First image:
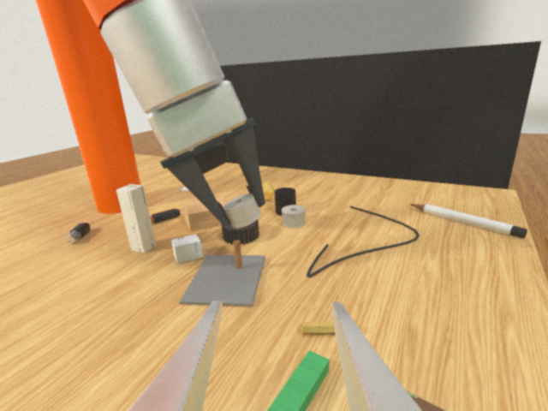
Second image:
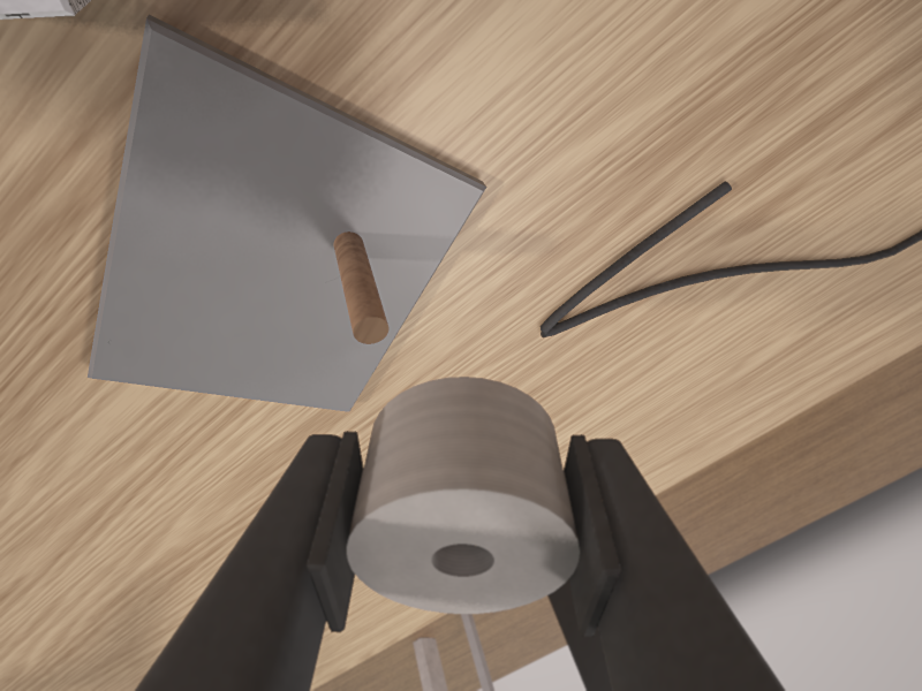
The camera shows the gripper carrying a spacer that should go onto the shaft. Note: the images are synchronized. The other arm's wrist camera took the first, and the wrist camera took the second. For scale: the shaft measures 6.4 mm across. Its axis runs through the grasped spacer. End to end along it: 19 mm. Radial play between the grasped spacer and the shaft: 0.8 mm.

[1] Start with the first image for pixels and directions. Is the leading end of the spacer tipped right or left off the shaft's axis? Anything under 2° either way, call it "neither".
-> right
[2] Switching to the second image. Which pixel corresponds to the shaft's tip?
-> [371, 330]
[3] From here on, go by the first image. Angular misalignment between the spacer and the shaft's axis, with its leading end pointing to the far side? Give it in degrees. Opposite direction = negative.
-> -3.2
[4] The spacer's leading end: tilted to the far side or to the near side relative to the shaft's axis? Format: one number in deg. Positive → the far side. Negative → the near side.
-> -3.2
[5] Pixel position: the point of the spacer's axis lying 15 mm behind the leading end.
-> [239, 205]
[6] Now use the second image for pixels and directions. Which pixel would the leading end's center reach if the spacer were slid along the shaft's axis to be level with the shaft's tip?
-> [427, 346]
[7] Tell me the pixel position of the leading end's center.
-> [463, 445]
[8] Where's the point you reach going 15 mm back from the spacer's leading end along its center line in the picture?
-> [463, 529]
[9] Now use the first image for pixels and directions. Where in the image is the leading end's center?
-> [246, 219]
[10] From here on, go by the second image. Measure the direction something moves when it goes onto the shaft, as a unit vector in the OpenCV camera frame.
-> [-0.29, -0.69, 0.66]
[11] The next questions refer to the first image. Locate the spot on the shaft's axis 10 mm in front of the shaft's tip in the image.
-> [235, 232]
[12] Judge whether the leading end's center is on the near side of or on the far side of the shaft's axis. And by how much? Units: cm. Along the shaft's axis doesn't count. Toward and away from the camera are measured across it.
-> near side, 0.36 cm
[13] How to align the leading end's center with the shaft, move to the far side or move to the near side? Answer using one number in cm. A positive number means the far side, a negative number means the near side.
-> 0.36
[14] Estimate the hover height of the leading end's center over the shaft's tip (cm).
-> 2.36 cm
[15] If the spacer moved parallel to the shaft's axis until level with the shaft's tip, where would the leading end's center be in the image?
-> [248, 241]
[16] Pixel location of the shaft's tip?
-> [236, 241]
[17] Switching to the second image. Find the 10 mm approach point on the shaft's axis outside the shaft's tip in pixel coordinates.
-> [381, 370]
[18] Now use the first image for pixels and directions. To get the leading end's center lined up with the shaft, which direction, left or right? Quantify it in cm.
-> left, 1.16 cm
